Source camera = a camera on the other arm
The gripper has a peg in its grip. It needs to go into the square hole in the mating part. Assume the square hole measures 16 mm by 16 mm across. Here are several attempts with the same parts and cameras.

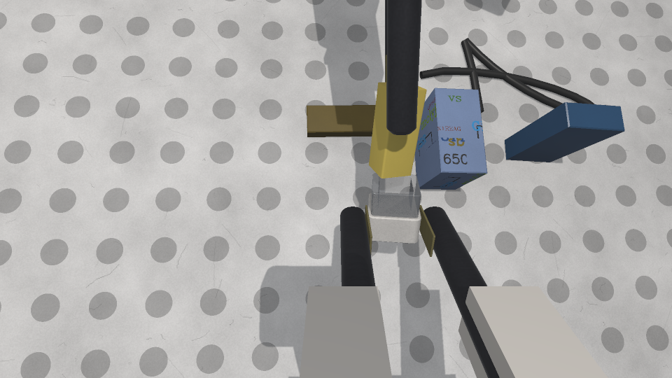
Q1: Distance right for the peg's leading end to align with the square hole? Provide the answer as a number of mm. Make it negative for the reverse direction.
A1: 3.6

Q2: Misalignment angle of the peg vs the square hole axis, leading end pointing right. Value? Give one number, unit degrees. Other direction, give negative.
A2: -3

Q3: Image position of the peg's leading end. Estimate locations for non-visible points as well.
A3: (389, 169)

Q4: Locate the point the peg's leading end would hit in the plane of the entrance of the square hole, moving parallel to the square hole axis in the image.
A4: (388, 182)

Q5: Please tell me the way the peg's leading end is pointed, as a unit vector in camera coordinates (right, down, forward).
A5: [-0.06, 0.87, 0.48]

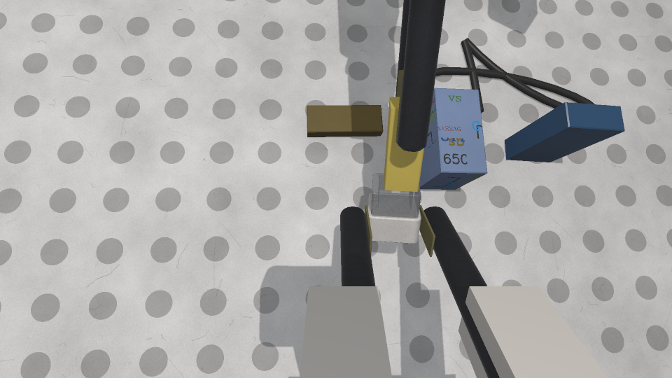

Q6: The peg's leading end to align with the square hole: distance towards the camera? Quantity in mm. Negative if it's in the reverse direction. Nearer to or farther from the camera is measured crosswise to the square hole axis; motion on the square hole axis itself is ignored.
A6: -0.5

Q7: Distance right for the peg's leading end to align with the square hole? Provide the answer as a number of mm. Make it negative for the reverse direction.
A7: -2.2

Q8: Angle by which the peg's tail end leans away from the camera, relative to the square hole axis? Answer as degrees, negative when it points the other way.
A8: -4

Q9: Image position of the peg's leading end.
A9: (400, 182)

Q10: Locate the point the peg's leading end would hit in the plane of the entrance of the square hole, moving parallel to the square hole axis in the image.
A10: (400, 184)

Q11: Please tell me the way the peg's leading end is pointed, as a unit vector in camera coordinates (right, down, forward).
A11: [0.01, 0.84, 0.54]

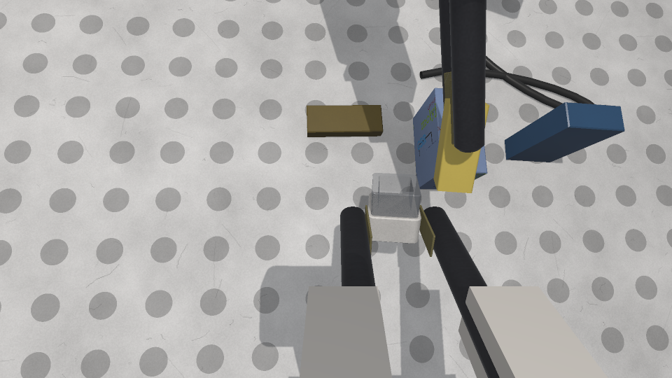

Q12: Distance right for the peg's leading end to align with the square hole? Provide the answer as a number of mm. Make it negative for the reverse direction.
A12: -26.2

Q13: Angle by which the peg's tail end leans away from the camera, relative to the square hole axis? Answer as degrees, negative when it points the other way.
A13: 4

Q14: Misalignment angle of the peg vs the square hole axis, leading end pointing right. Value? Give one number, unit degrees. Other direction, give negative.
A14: 1

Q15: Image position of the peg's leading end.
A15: (451, 185)

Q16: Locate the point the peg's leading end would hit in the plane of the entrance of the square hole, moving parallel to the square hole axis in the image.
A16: (451, 186)

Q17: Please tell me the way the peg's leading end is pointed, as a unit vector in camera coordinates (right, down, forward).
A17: [-0.01, 0.91, 0.42]

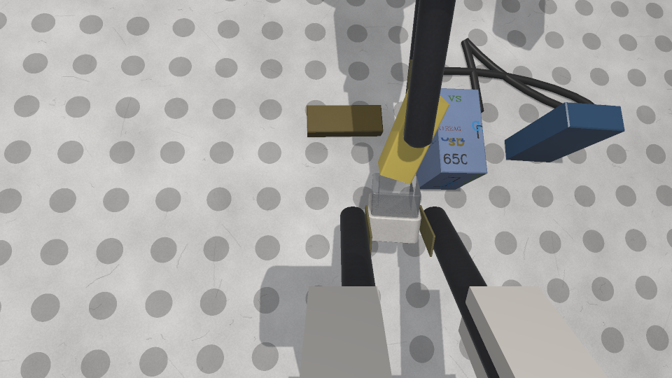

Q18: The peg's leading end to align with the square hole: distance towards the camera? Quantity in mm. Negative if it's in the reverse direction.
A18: 1.7

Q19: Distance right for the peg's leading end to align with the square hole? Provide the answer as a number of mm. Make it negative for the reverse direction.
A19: 1.4

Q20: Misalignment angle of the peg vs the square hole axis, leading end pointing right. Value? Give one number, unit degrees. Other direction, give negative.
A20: -17

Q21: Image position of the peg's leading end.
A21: (393, 172)

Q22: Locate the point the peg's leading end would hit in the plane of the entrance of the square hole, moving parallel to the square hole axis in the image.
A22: (393, 181)

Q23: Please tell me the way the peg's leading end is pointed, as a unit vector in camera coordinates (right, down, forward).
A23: [-0.30, 0.82, 0.48]

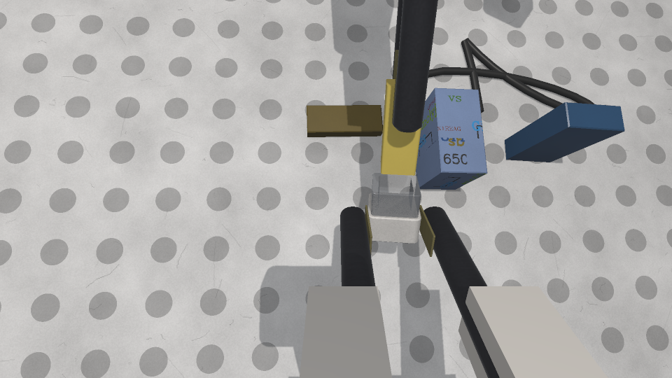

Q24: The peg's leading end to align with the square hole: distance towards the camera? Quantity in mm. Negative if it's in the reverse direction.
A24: 0.0

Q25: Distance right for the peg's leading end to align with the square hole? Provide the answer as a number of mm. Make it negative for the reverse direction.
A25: 0.0

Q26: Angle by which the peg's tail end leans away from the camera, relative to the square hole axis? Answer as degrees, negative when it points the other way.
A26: 0

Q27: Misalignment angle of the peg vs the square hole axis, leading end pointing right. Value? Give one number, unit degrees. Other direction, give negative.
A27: 0

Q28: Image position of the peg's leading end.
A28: (397, 167)

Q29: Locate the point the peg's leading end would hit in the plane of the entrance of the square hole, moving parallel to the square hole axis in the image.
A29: (395, 183)

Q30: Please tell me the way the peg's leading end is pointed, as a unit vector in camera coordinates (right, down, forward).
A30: [0.00, 0.88, 0.48]

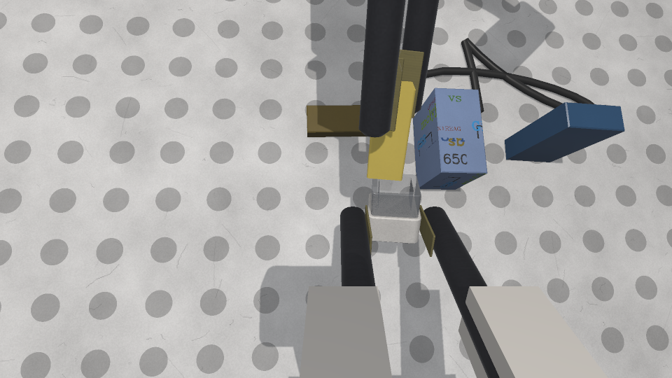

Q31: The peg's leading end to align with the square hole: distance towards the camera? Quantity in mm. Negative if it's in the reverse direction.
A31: -6.4

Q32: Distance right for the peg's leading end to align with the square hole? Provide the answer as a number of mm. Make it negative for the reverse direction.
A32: 5.9

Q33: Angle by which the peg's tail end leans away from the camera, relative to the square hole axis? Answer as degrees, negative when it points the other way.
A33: -1

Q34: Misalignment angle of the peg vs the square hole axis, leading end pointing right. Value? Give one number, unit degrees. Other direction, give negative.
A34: -2

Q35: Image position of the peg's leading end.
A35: (384, 171)

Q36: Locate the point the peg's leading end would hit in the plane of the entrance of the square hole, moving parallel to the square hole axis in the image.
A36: (382, 188)

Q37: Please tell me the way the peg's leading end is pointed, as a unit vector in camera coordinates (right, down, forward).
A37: [-0.03, 0.86, 0.51]

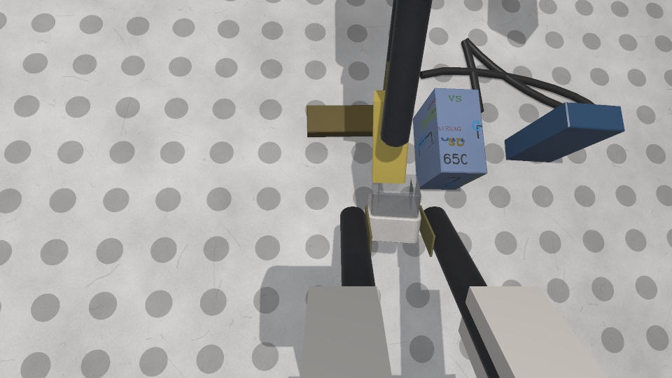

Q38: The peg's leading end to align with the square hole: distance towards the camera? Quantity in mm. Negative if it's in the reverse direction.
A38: 2.2

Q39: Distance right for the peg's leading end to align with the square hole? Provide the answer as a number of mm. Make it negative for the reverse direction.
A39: 3.9

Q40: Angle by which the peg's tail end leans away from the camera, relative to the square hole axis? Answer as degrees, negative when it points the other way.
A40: -5

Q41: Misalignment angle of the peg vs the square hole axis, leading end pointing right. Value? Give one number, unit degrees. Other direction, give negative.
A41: 2

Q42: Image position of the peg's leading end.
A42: (388, 174)

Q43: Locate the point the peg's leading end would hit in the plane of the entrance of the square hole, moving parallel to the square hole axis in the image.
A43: (387, 180)

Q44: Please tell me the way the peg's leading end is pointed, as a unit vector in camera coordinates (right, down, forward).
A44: [0.05, 0.84, 0.55]

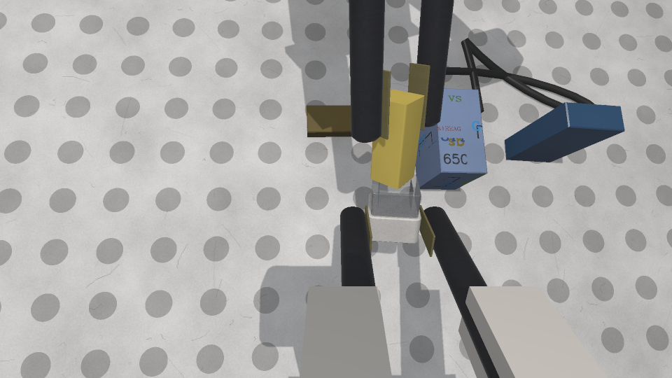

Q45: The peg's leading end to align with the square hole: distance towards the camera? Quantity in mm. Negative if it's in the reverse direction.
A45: -0.9

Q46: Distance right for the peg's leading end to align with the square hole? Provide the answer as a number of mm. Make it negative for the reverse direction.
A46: 1.8

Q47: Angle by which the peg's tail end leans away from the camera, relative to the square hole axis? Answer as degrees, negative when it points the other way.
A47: -4

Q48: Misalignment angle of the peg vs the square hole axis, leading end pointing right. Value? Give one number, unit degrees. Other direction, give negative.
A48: 0

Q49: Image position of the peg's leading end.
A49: (392, 177)

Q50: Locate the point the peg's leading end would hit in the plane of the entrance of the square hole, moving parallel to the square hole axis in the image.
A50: (391, 183)

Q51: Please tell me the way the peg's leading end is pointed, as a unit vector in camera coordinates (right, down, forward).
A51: [0.02, 0.84, 0.54]
